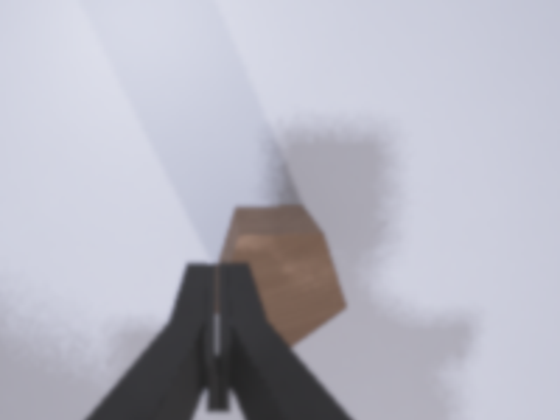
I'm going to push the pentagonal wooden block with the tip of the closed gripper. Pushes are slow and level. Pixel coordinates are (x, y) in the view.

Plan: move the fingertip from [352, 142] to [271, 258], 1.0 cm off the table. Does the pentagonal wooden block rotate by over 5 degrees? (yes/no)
no
